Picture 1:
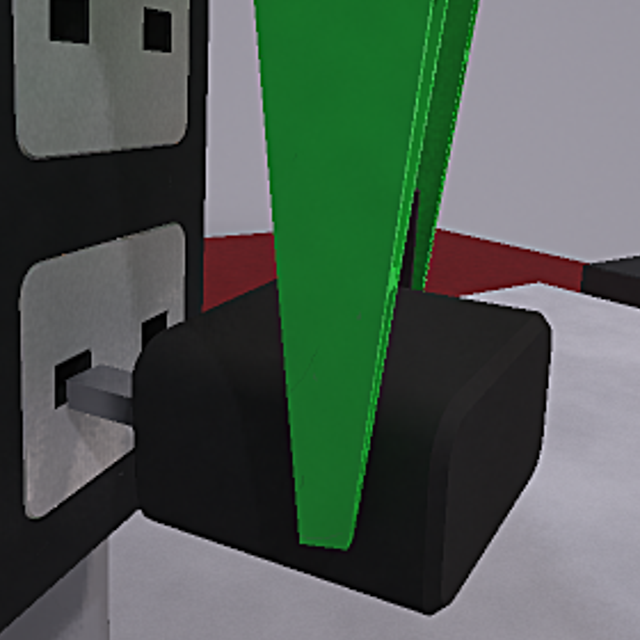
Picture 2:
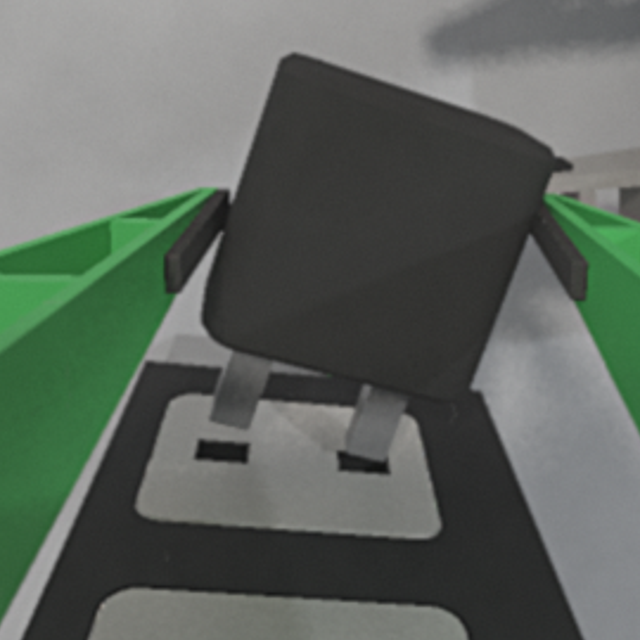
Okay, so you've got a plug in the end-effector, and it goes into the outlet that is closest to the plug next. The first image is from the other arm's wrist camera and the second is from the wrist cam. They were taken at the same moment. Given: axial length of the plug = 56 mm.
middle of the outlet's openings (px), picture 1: x=117, y=354
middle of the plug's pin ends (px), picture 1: x=137, y=358
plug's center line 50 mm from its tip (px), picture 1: x=457, y=437
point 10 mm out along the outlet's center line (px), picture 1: x=179, y=363
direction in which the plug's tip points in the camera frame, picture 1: [-0.90, -0.15, 0.40]
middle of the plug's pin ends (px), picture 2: x=297, y=436
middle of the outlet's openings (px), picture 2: x=293, y=456
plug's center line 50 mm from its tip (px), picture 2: x=404, y=136
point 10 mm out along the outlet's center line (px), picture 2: x=301, y=397
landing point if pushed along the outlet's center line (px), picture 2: x=294, y=456
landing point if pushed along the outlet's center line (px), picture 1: x=116, y=354

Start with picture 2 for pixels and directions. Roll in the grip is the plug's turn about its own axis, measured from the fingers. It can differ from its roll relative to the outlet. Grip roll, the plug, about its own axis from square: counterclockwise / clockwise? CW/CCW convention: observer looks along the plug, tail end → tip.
counterclockwise

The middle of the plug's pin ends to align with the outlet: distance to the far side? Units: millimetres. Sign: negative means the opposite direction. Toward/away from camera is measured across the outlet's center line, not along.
0.0

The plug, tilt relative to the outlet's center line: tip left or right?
left

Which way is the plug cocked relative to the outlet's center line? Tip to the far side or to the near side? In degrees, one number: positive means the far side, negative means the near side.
-1

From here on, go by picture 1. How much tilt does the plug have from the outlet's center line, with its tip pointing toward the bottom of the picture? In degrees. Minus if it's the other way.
-4

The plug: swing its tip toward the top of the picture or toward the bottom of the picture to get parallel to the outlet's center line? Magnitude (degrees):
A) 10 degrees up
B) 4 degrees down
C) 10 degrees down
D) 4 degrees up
B
